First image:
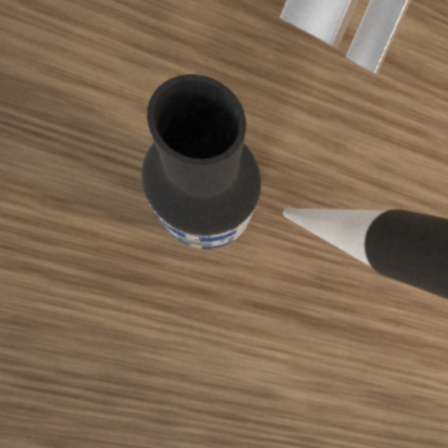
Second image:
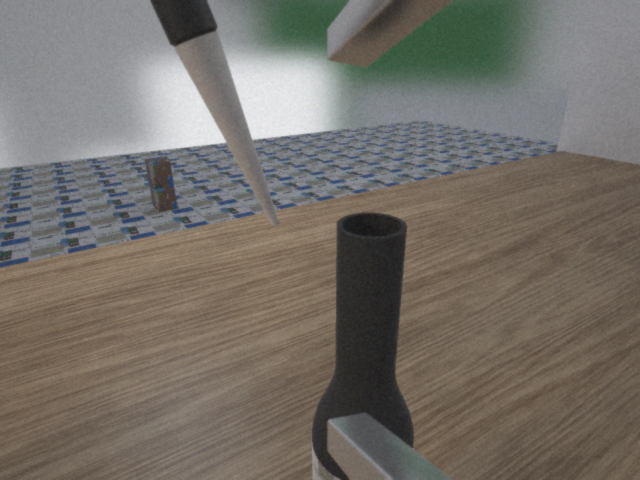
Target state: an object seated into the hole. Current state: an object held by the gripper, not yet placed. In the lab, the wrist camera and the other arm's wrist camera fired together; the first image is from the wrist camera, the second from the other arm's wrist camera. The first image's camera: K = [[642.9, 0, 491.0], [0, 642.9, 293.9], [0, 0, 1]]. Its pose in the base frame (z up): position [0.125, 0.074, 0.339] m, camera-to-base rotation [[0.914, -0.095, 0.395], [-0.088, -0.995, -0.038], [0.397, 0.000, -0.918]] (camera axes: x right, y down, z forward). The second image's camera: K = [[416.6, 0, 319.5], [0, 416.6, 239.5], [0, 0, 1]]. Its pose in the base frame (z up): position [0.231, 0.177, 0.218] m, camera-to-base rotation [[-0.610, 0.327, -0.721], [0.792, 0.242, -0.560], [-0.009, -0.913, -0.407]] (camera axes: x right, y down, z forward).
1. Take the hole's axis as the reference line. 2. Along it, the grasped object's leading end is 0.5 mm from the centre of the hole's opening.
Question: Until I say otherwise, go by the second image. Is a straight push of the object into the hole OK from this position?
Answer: Not yet. Tilt the object's upper end 19 degrees to the right and 3 degrees further from the camera, pivoting on its tip. Shift the object 29.7 mm to the right. Then guide it straight in.
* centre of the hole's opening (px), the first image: (197, 119)
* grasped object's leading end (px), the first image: (287, 212)
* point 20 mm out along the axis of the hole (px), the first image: (195, 96)
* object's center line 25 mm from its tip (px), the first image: (328, 224)
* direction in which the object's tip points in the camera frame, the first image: [-0.61, -0.20, 0.77]
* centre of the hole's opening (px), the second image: (371, 224)
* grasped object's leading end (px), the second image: (275, 224)
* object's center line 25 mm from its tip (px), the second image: (243, 148)
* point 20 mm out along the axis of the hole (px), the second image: (374, 160)
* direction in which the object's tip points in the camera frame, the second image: [0.33, 0.84, 0.43]
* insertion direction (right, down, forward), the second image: [0.01, 0.91, 0.41]
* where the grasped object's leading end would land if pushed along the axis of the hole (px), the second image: (275, 225)
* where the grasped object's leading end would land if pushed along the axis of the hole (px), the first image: (287, 213)
